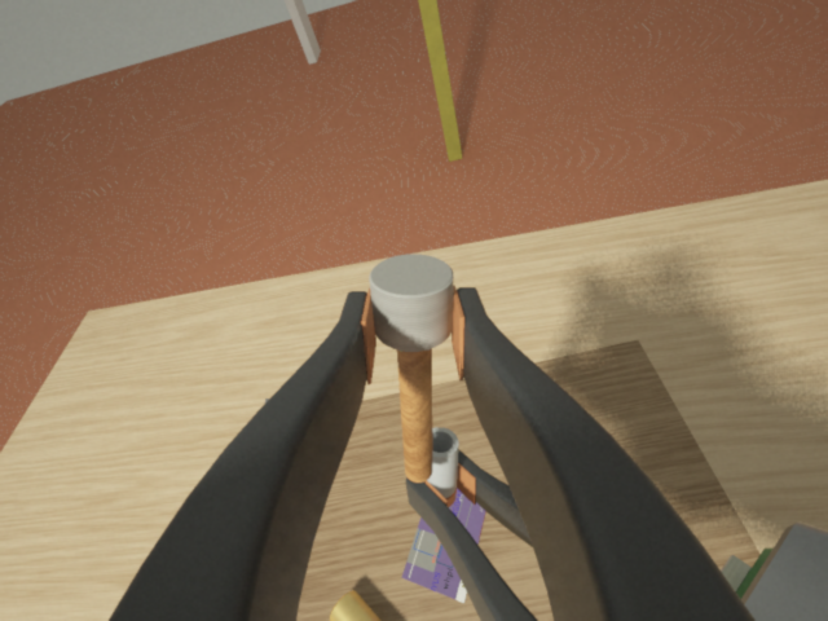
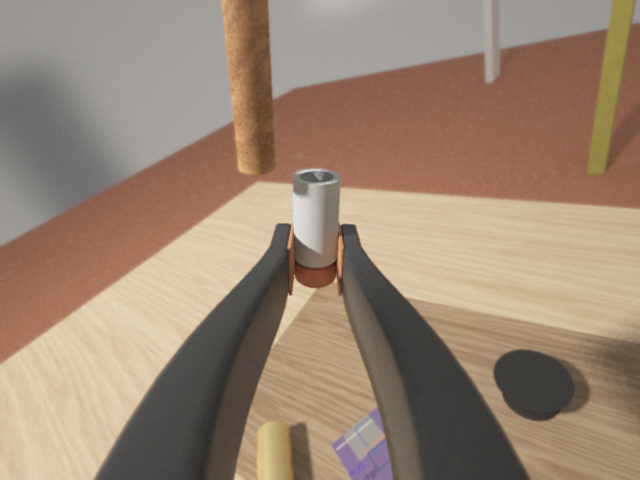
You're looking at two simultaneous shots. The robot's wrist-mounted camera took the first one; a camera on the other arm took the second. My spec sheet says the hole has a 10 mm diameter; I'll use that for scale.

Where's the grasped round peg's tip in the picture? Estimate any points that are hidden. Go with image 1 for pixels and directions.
(418, 470)
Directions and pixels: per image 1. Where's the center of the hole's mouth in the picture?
(440, 441)
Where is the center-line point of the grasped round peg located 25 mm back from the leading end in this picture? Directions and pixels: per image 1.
(417, 423)
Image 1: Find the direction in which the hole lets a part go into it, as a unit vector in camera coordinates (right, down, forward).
[0.03, 0.82, 0.58]
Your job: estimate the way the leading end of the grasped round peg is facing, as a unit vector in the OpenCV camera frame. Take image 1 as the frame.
[0.03, 0.82, 0.58]
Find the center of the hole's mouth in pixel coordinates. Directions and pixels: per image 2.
(316, 176)
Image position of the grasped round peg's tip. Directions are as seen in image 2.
(257, 170)
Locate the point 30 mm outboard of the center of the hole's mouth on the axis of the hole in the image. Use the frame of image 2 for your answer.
(318, 58)
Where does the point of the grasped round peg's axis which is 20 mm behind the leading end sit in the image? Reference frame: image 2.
(251, 87)
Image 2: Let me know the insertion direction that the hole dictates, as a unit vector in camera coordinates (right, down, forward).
[-0.02, 0.87, 0.49]
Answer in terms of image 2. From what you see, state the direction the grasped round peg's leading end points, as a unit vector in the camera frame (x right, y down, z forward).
[-0.02, 0.87, 0.49]
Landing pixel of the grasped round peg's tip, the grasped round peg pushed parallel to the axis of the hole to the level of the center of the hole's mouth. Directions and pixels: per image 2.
(258, 183)
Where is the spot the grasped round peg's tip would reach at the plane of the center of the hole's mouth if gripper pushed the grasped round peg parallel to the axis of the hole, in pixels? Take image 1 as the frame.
(419, 477)
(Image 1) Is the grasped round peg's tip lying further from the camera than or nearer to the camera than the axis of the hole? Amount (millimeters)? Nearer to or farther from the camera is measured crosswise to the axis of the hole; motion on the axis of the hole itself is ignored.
15.2 mm nearer
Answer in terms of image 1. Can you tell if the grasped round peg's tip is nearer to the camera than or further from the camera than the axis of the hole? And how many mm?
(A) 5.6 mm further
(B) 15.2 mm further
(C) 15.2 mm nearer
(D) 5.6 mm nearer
C
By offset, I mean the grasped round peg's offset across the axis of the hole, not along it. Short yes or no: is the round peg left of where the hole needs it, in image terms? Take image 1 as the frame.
Yes
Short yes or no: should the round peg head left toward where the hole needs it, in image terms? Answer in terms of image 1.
No
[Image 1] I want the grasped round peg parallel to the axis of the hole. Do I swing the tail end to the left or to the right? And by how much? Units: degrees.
0°
